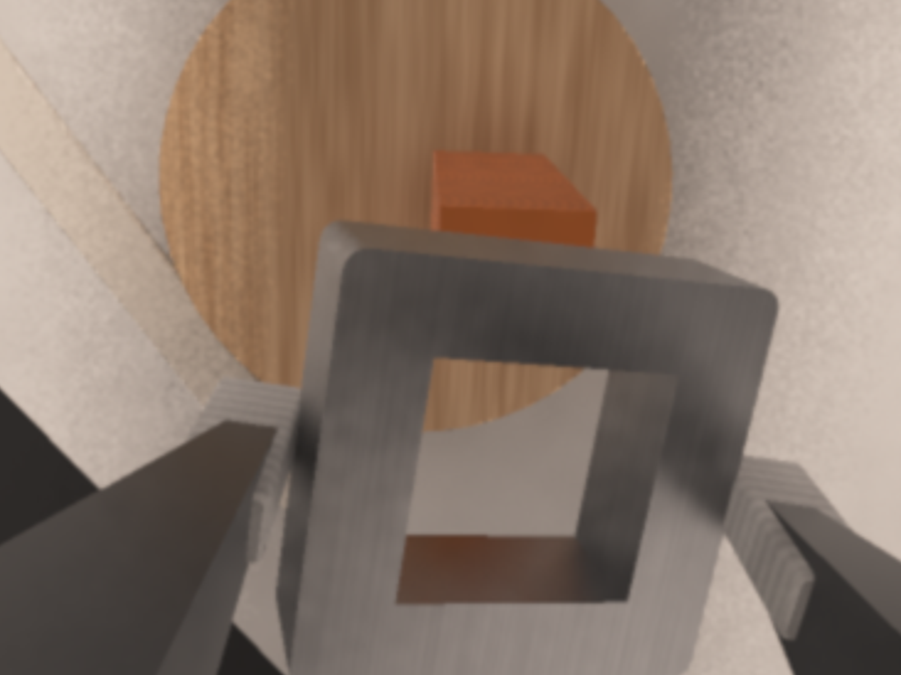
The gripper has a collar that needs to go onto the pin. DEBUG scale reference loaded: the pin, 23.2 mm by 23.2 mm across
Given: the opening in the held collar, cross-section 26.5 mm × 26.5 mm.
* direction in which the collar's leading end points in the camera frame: [-0.25, -0.26, 0.93]
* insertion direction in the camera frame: [-0.01, -0.30, 0.96]
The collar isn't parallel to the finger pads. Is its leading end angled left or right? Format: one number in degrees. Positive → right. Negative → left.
-14
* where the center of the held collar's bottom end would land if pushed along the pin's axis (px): (475, 336)
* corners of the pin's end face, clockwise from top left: (440, 206), (597, 211), (584, 359), (433, 354)
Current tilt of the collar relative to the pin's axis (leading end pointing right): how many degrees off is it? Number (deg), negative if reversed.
-14
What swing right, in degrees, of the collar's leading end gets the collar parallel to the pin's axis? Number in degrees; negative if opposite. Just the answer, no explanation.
14
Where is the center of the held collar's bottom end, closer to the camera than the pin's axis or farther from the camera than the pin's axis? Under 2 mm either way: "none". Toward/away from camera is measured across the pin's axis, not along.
farther
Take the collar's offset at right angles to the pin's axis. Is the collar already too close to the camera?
No
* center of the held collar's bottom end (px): (492, 433)
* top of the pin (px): (513, 284)
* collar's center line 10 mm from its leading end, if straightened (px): (499, 472)
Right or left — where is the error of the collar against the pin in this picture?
Left
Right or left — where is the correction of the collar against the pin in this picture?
Right
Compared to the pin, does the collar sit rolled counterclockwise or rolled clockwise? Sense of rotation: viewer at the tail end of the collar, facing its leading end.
clockwise
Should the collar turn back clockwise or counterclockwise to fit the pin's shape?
counterclockwise
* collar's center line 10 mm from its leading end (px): (521, 469)
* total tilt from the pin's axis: 14 deg
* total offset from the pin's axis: 0.0100 m
